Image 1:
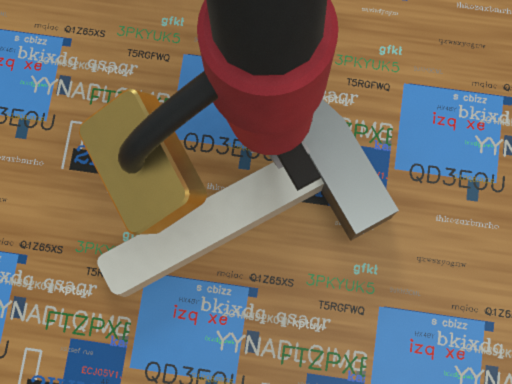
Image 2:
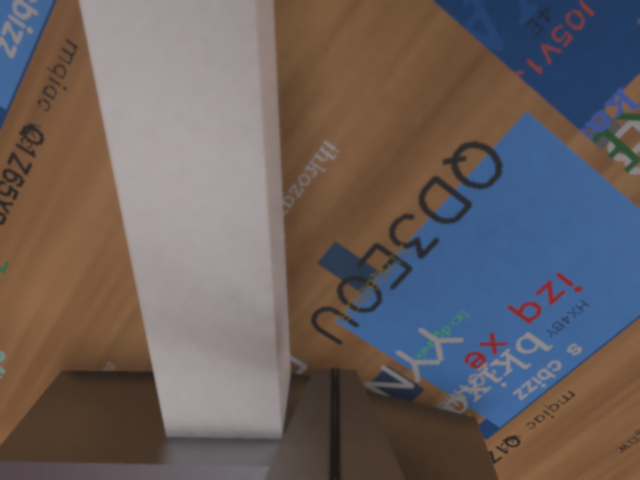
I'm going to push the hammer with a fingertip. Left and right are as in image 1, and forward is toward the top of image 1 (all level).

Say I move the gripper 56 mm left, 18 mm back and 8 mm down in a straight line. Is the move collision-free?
Yes.
